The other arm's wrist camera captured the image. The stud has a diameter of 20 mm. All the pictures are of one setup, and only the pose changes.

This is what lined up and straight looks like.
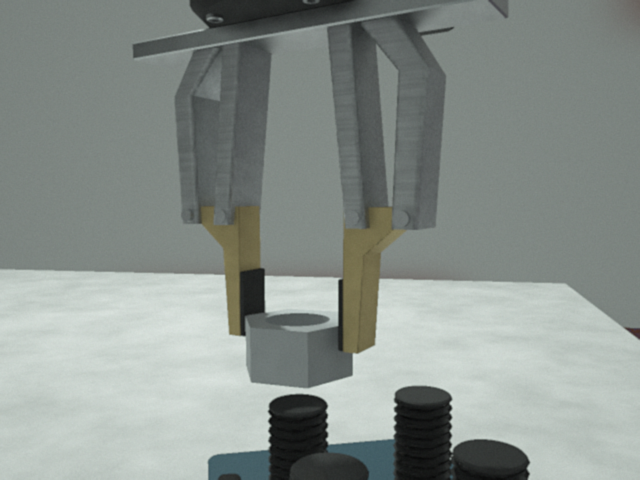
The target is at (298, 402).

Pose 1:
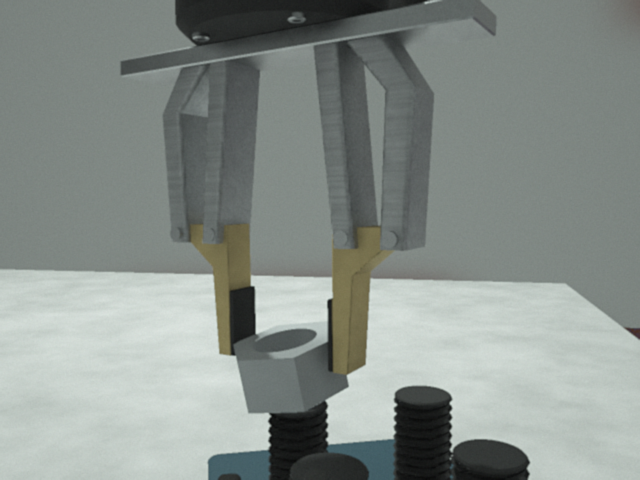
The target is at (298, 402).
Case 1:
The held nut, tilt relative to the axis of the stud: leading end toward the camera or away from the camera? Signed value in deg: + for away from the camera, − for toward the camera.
+4

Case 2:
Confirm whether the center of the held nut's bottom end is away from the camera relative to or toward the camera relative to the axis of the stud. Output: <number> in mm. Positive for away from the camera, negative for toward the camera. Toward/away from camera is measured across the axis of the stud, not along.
-1

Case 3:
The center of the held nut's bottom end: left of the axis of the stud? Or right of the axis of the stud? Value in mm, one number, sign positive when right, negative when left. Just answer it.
-1

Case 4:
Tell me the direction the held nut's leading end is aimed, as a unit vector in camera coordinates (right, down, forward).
[0.19, 0.97, 0.15]

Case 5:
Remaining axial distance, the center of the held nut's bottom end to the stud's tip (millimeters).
5 mm

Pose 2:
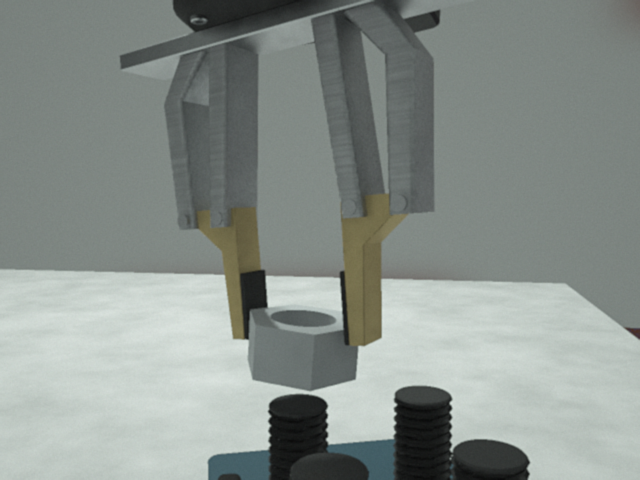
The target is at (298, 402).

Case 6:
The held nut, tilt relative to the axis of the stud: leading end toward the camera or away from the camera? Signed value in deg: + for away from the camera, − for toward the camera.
+3

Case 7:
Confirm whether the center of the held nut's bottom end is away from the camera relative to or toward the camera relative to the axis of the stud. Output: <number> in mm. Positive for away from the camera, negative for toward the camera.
-3

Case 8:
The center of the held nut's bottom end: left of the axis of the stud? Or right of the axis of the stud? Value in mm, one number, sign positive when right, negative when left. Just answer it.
+1

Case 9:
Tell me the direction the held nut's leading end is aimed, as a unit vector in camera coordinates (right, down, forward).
[-0.07, 0.99, 0.12]

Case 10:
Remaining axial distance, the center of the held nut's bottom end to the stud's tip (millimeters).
12 mm

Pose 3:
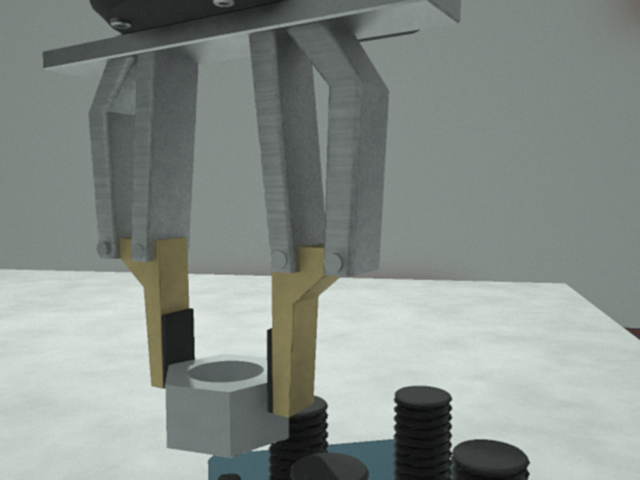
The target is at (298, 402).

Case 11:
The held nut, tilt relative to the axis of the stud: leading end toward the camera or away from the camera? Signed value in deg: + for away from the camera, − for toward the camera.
0

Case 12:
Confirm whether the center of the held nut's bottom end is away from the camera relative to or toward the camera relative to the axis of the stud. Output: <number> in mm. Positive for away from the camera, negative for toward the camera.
-25

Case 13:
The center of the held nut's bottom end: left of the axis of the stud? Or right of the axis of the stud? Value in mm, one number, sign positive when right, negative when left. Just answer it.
-21

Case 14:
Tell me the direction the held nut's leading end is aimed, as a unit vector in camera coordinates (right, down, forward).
[0.00, 1.00, 0.07]

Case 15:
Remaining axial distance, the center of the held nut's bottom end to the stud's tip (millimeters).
2 mm

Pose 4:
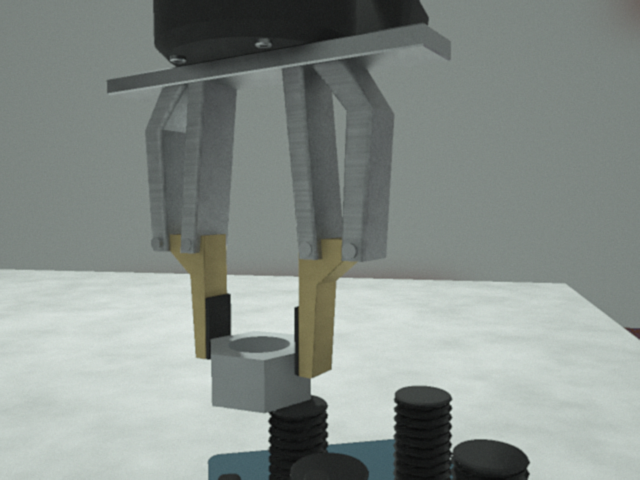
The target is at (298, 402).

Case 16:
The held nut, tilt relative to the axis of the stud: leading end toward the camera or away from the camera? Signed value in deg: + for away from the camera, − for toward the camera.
+1

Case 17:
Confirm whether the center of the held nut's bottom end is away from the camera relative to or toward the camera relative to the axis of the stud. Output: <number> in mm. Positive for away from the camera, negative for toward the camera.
+9

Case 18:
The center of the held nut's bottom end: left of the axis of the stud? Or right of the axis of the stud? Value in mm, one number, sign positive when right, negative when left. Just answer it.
-13

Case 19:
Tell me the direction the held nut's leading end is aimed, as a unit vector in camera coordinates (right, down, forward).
[0.00, 1.00, 0.09]

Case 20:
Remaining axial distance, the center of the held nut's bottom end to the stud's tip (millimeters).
1 mm

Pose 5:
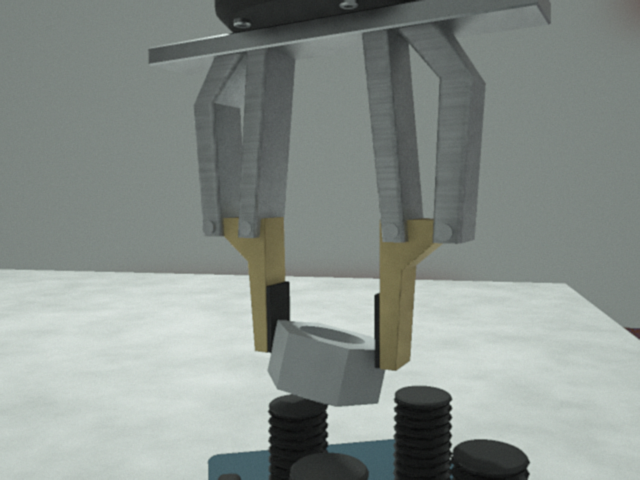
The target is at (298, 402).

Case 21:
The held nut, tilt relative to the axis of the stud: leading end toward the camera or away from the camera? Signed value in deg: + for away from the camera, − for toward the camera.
-3

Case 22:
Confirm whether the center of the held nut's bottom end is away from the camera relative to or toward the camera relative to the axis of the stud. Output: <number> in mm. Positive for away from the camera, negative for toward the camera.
-7

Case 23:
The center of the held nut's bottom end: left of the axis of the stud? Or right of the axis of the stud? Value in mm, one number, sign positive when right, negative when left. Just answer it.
+7

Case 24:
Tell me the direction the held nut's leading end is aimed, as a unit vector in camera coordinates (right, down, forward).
[-0.21, 0.98, 0.01]

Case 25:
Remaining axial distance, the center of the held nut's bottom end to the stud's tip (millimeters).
7 mm

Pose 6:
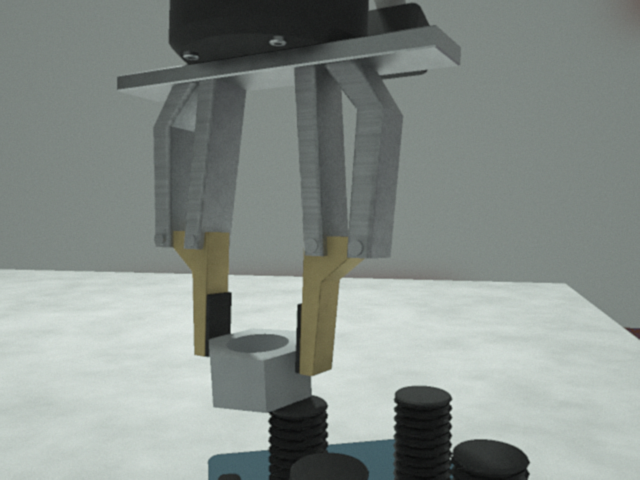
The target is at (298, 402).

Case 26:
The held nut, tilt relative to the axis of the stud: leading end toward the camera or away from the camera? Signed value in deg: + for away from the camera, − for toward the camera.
+3

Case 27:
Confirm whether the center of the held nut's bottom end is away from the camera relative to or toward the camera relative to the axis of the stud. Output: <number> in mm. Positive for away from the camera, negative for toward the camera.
+8

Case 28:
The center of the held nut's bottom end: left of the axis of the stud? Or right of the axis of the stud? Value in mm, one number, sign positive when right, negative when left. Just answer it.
-12

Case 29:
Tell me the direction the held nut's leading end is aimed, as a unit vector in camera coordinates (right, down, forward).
[0.04, 0.99, 0.13]

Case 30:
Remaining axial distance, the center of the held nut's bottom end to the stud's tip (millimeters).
1 mm

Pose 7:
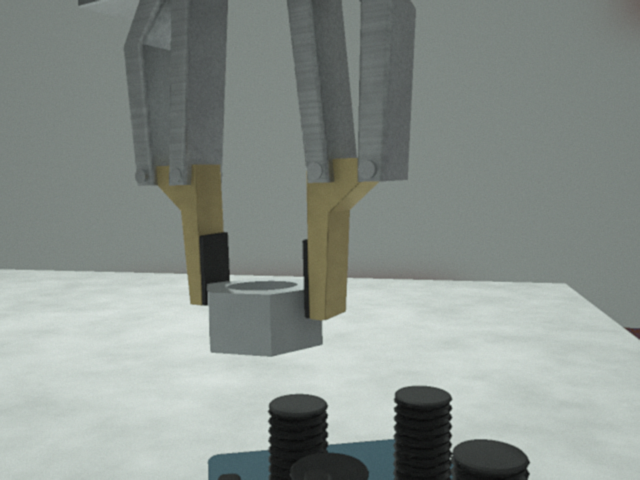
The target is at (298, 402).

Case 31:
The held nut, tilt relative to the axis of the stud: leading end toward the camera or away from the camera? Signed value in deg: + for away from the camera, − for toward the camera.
-1

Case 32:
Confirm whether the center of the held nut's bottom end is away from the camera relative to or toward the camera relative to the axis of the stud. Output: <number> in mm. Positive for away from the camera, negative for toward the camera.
-14

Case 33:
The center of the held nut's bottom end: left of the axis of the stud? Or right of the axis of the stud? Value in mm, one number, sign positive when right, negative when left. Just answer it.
-10

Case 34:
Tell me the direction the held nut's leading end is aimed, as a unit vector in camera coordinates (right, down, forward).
[0.02, 1.00, 0.06]

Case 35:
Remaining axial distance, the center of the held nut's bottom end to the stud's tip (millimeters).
24 mm
